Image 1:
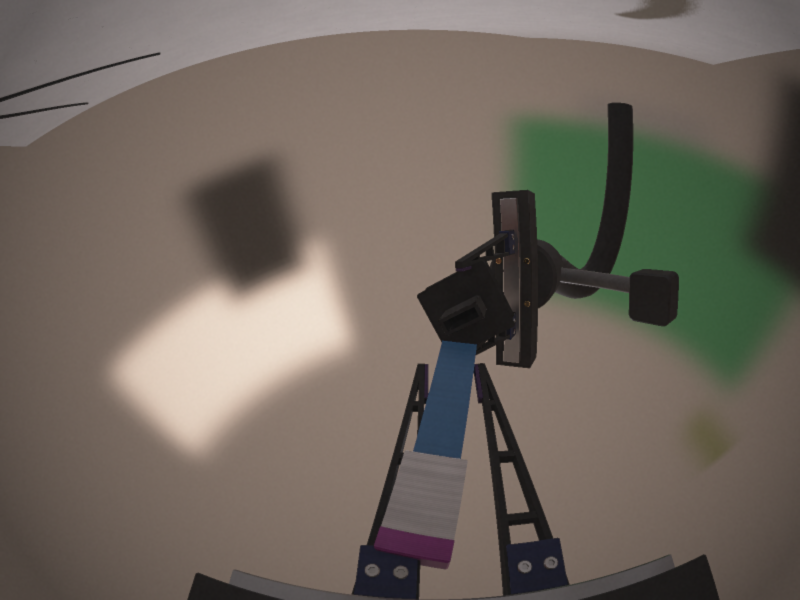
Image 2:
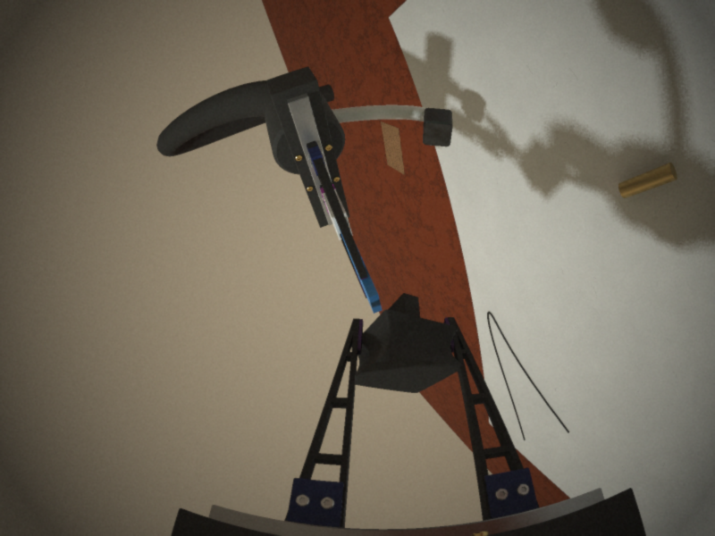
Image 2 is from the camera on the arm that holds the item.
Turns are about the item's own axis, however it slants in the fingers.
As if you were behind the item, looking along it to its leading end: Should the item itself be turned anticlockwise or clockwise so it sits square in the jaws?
Anticlockwise
